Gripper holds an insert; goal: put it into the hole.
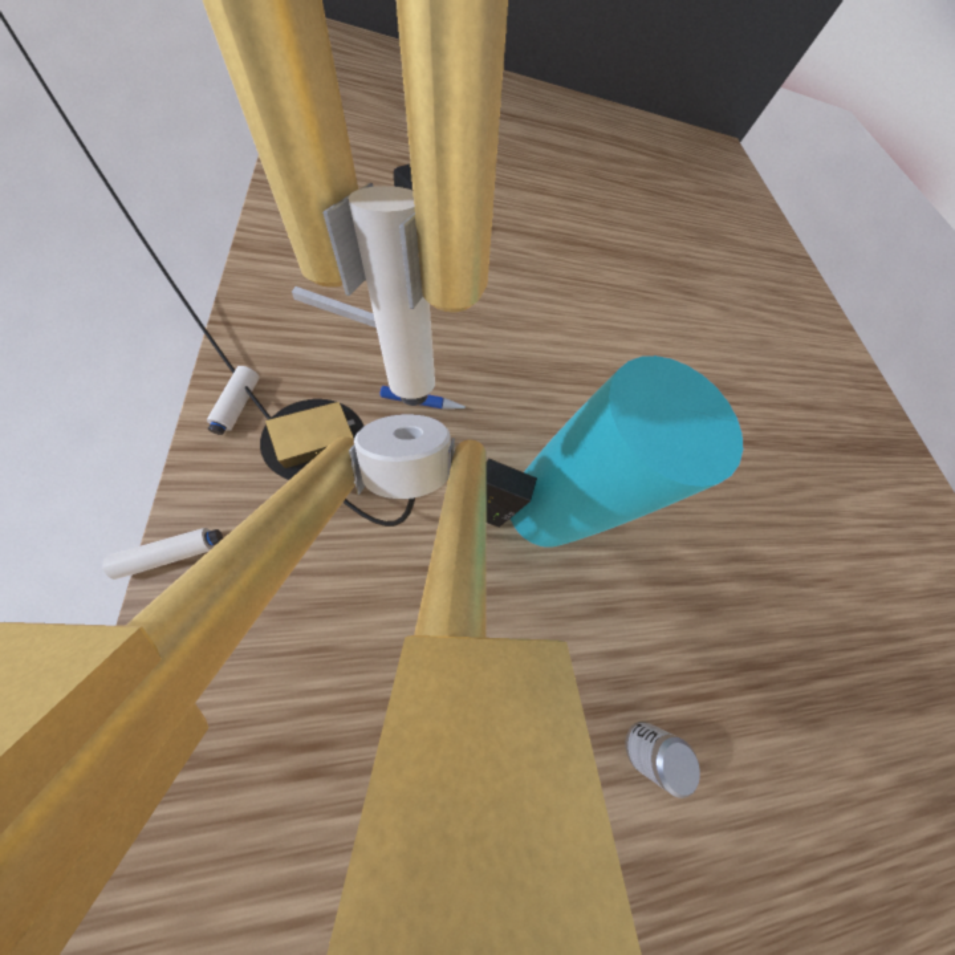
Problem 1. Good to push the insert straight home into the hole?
Not yet. Swing the insert's back end 3 degrees right and 20 degrees away from the camera, pivoting on its tip. Shift the insert 3.2 mm left and 7.5 mm away from the camera. Then slide it straight in.
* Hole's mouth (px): (408, 432)
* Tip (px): (414, 396)
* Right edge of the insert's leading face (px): (427, 395)
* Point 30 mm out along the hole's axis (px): (399, 347)
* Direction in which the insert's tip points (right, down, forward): [-0.05, 0.56, 0.83]
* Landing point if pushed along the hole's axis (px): (418, 442)
